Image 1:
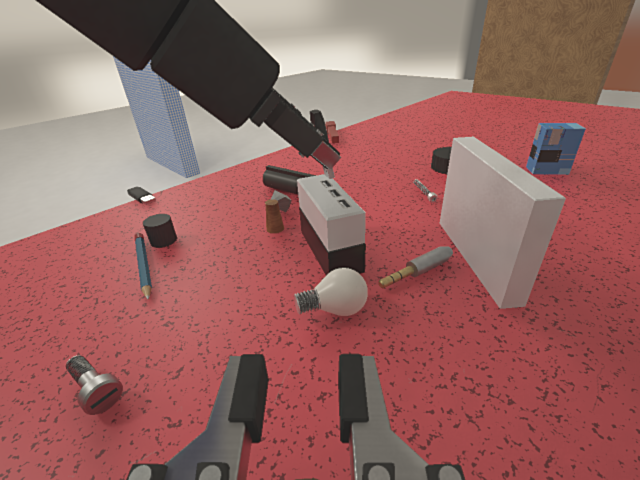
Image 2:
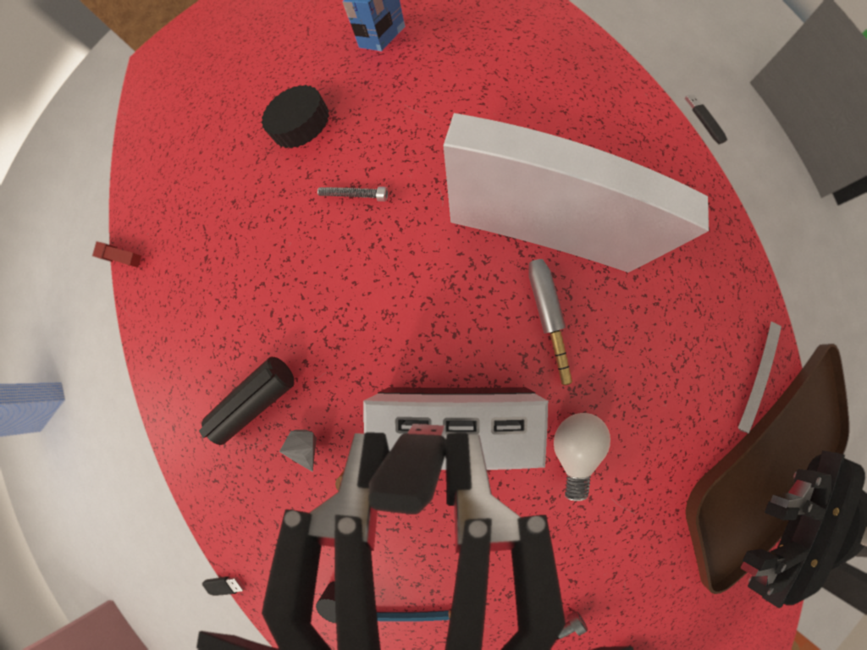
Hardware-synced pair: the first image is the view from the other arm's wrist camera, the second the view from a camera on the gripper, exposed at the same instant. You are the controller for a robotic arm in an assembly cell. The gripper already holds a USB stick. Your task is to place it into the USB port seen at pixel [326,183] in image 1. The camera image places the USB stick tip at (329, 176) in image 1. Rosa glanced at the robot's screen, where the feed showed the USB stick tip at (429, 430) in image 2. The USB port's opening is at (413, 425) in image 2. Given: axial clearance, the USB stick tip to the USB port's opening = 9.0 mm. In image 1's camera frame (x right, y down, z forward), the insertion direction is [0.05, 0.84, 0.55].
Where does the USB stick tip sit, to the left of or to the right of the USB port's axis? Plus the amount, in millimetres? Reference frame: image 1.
Right, 3 mm
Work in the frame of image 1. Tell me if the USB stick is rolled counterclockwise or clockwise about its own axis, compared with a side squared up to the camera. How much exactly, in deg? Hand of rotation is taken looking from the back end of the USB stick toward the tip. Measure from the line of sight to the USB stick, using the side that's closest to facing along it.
Unclear from this view: somewhere between 6° clockwise and 24° counterclockwise. I'd look again from closer, or from another side.
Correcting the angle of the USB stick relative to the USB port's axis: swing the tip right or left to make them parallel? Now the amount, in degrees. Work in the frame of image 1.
Left, 10°
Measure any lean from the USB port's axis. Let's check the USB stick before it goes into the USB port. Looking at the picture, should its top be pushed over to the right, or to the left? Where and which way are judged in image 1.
Right
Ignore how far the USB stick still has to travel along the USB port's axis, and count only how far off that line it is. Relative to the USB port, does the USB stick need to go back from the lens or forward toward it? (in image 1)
Back from the lens, 7 mm.
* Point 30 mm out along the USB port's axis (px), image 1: (324, 146)
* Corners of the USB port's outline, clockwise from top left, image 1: (321, 181), (326, 180), (331, 186), (326, 187)
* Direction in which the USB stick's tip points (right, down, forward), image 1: [0.22, 0.83, 0.52]
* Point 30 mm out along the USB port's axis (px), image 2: (399, 445)
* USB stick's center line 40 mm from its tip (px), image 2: (403, 485)
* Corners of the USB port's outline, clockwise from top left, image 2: (397, 419), (428, 420), (428, 431), (398, 430)
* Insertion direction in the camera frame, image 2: [0.08, 0.08, 0.99]
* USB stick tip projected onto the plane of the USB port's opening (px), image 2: (431, 424)
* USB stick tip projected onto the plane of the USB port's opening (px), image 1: (330, 187)
